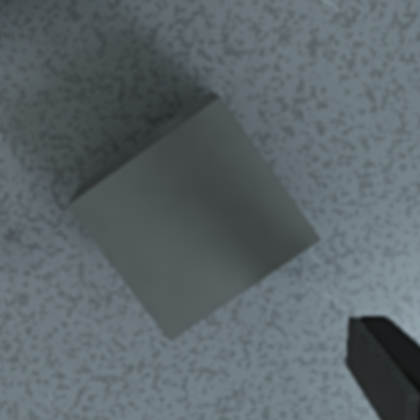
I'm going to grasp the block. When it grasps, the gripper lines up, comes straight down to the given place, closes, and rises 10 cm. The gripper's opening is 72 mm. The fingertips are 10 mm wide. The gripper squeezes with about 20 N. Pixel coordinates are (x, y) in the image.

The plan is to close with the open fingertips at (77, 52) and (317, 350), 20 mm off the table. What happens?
The fingers miss it, and close on air.
